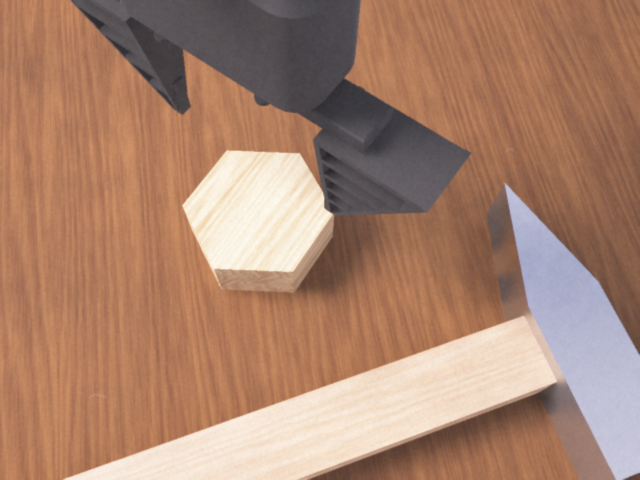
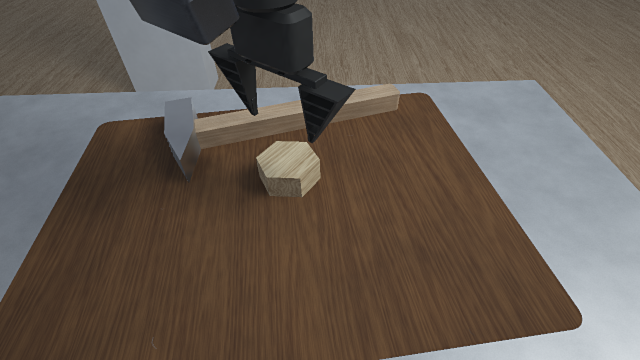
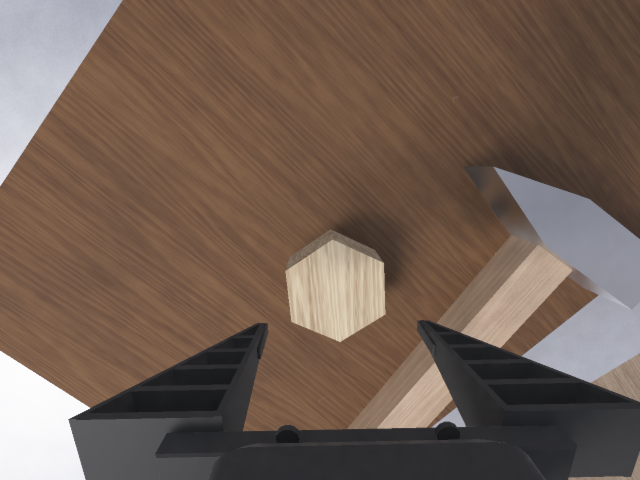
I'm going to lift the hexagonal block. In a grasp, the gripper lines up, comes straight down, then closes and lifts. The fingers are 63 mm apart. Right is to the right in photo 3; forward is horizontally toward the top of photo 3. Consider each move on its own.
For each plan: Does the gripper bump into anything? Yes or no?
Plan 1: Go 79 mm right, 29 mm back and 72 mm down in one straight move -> Yes
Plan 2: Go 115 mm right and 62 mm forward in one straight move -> No
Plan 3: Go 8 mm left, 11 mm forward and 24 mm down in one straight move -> No
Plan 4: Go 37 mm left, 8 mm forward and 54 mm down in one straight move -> Yes
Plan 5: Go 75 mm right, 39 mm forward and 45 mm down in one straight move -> Yes
